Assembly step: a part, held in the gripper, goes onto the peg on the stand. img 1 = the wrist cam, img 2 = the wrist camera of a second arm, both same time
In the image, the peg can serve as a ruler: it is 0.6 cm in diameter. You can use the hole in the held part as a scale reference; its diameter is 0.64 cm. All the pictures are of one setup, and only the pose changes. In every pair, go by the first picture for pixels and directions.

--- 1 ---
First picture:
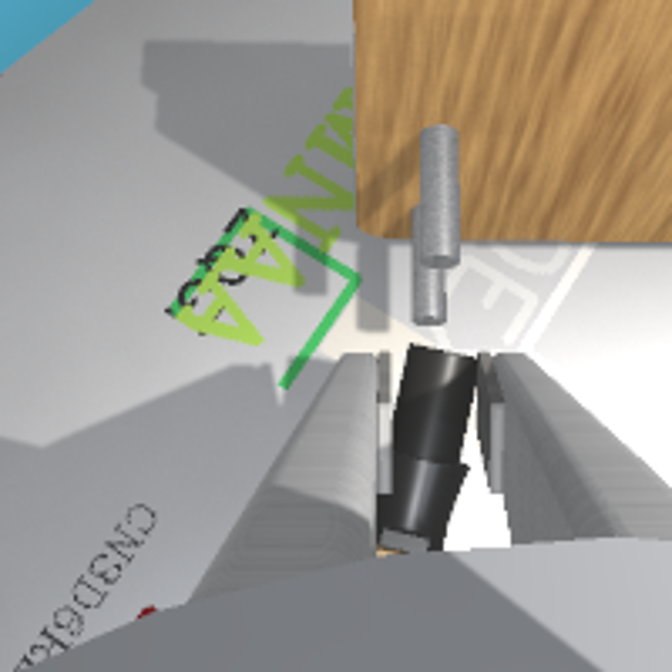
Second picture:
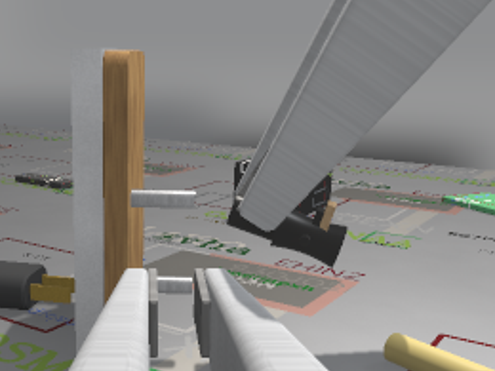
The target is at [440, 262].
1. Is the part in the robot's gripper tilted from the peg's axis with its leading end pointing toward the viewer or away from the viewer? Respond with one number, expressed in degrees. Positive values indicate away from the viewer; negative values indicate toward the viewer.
-15.6

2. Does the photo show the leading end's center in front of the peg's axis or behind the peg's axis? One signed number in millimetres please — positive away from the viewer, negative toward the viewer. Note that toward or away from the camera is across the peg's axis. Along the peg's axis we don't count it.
+3.3

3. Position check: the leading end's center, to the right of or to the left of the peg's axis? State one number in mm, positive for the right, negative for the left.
+0.7

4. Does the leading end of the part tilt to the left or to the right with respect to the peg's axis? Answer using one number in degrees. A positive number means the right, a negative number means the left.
+12.9
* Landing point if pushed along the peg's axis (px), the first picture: [445, 269]

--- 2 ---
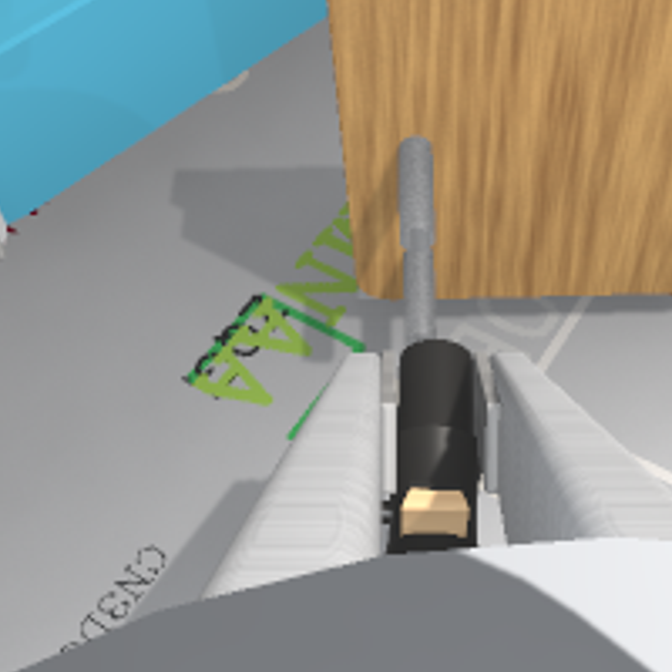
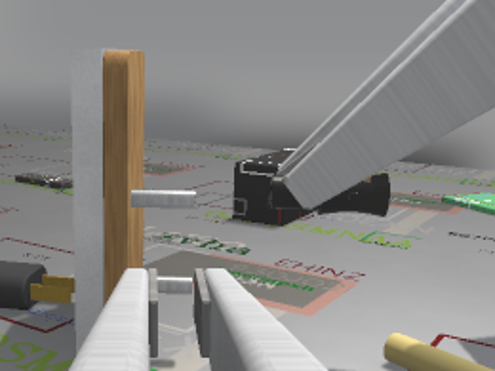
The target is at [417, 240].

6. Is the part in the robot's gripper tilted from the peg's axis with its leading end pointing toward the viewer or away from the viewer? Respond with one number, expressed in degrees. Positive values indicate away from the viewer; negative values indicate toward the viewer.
0.0

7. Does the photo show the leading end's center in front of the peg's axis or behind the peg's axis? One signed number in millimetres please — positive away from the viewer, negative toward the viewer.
-2.6

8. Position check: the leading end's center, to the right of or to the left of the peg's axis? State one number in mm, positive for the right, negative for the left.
+2.6

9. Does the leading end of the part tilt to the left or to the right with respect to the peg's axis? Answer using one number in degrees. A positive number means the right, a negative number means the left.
+2.4
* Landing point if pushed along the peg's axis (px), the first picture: [432, 229]

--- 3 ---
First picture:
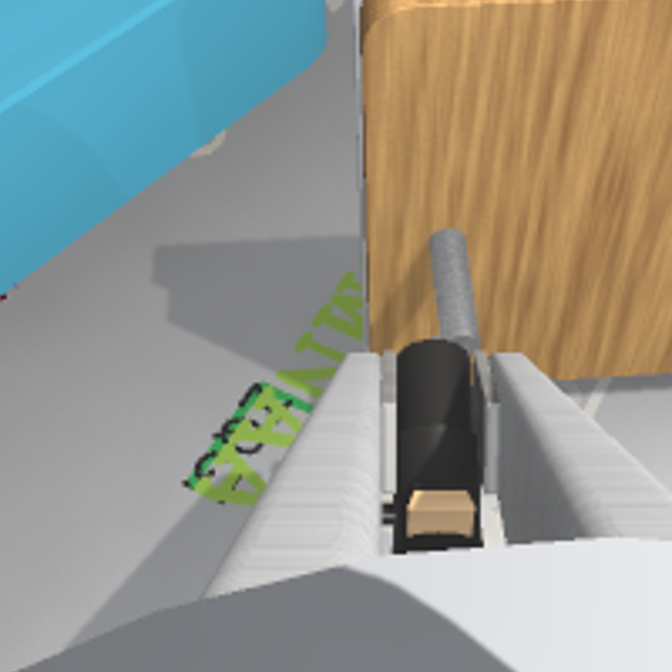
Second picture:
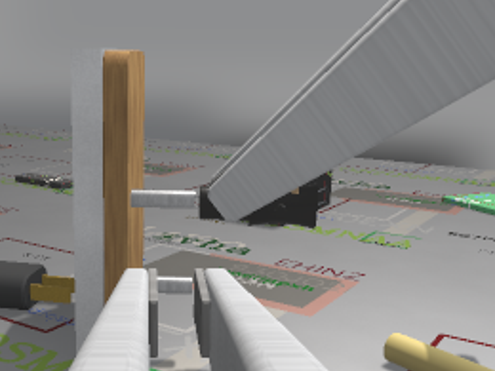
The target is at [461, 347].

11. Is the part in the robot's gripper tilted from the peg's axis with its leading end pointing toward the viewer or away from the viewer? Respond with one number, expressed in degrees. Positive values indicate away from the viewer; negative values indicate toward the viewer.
+0.5

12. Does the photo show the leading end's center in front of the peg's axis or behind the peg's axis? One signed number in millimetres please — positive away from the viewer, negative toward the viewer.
-0.5

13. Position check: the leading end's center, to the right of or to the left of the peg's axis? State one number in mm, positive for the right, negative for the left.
-4.5

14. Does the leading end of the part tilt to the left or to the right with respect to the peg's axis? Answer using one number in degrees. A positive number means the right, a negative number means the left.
+4.1
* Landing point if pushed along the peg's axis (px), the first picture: [431, 349]

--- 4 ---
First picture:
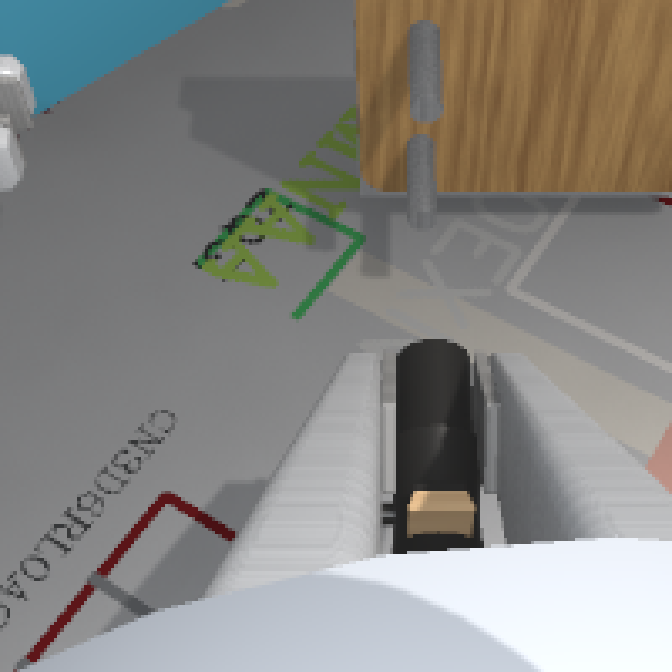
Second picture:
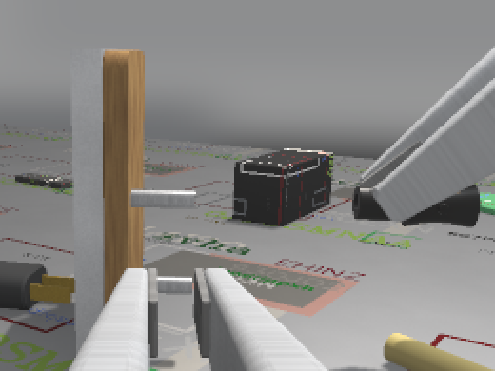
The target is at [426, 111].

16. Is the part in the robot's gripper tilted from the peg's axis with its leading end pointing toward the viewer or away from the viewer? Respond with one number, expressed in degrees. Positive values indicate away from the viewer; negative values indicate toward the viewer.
0.0

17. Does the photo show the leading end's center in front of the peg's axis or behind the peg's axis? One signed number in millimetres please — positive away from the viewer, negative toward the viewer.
0.0

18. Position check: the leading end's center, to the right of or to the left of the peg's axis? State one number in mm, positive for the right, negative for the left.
0.0

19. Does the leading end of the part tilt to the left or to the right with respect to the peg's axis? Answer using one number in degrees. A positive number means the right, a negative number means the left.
0.0
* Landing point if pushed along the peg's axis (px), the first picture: [426, 111]

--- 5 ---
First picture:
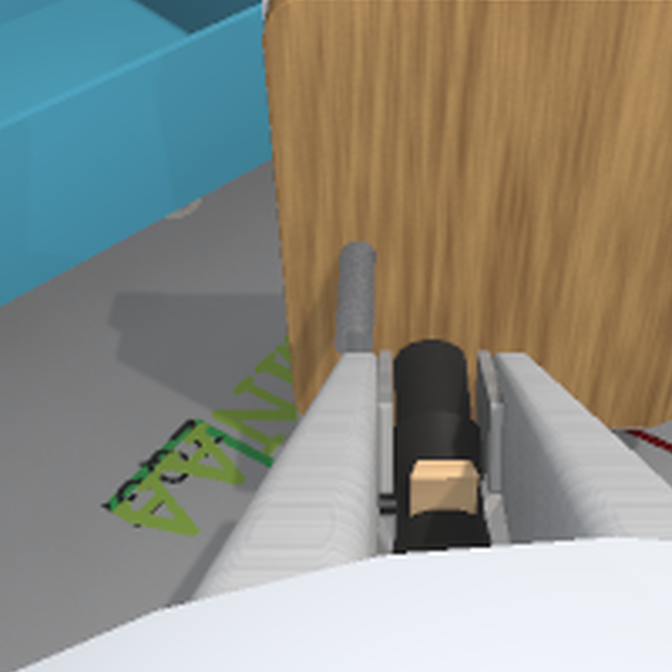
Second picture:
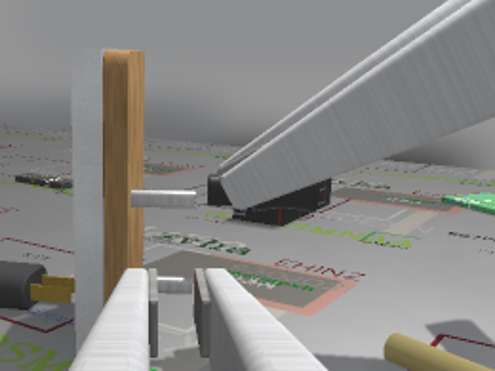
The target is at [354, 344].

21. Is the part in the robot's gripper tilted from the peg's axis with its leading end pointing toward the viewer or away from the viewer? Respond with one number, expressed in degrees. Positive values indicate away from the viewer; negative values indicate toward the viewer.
0.0

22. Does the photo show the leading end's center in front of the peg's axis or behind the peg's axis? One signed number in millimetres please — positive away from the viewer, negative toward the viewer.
-1.1

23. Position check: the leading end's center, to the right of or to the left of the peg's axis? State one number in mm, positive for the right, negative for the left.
+11.7

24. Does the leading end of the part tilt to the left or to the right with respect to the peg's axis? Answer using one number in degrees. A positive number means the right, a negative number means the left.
-2.0
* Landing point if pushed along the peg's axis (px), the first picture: [429, 341]
